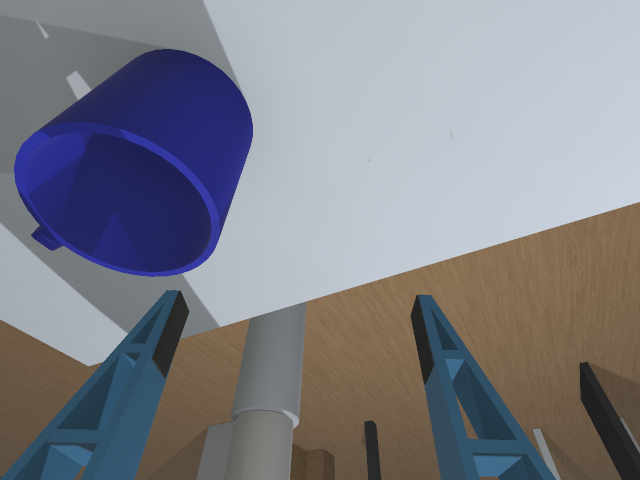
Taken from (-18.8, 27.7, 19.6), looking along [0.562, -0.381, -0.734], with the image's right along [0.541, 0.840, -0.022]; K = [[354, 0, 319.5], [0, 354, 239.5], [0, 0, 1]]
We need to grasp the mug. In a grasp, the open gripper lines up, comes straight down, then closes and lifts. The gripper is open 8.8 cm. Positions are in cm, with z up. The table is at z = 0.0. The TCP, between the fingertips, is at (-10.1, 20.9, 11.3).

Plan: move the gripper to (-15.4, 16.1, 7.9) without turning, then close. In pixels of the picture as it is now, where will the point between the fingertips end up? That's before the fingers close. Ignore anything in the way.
(140, 209)

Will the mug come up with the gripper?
Yes.

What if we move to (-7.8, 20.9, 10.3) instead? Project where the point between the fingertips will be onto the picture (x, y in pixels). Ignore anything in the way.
(329, 311)

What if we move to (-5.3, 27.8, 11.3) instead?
(515, 311)

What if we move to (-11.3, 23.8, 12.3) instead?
(349, 279)

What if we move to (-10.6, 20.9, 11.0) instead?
(292, 291)

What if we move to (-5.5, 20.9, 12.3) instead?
(357, 376)

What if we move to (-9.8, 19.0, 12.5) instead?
(258, 348)

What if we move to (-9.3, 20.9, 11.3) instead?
(309, 313)

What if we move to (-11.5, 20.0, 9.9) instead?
(262, 263)
